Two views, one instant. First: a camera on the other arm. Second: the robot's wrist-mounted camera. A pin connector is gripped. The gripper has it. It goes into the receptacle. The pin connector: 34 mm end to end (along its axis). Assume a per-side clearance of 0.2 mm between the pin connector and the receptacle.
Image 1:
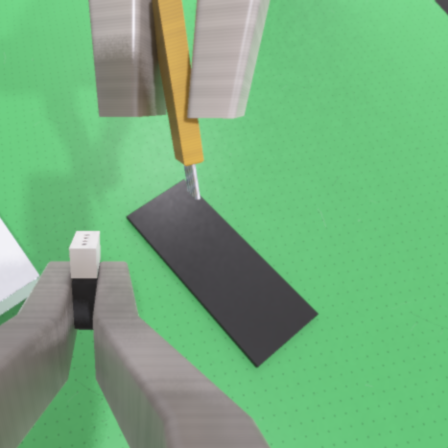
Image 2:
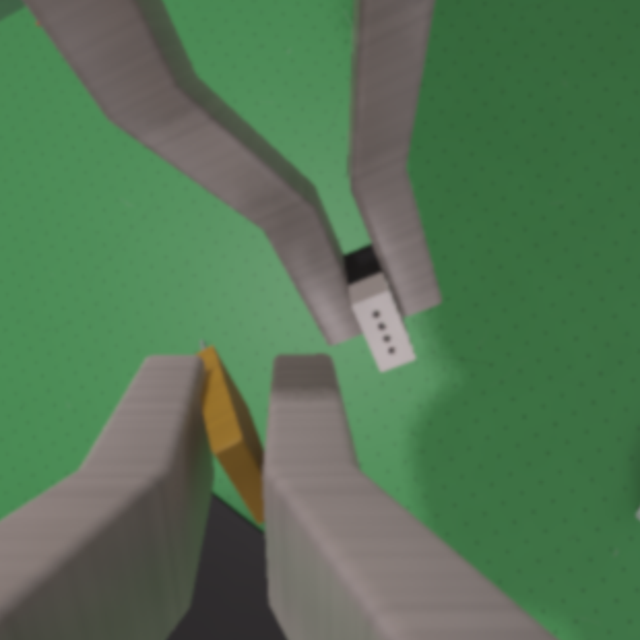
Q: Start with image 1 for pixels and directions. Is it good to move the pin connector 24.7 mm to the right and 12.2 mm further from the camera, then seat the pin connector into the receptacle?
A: Not yet. That move goes the wrong way. Tilt the pin connector's rear end 14 degrees to the right, pivoting on its tip. Shift the pin connector 24.7 mm to the left and 12.2 mm further from the camera. Then slide it straight in.
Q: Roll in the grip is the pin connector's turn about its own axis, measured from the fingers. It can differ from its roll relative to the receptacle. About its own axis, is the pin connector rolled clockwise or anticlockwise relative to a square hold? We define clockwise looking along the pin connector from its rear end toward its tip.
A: Anticlockwise
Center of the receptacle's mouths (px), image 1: (85,239)
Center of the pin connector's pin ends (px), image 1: (193,194)
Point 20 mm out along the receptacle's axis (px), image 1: (82,158)
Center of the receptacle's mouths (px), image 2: (384,332)
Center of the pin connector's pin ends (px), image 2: (214,363)
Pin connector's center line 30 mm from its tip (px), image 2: (244,463)
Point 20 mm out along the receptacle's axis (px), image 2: (399,396)
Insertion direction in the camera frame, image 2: [0.00, -0.53, 0.85]
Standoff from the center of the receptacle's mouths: 13.9 mm
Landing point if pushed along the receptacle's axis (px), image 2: (221,322)
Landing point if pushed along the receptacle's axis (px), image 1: (188,257)
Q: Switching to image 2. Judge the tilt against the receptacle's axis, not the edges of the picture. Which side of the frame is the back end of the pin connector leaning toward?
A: Right
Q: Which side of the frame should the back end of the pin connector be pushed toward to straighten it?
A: Left
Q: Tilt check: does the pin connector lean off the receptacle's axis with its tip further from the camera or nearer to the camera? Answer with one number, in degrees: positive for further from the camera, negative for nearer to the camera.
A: 6
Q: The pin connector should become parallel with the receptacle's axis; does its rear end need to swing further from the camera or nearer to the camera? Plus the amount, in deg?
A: Further, 6 degrees
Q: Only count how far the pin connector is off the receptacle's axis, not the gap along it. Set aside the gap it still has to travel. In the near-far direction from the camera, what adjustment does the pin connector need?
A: Move it farther from the camera.
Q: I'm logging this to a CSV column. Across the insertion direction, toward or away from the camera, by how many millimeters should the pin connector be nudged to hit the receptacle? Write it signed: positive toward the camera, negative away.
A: -3.2
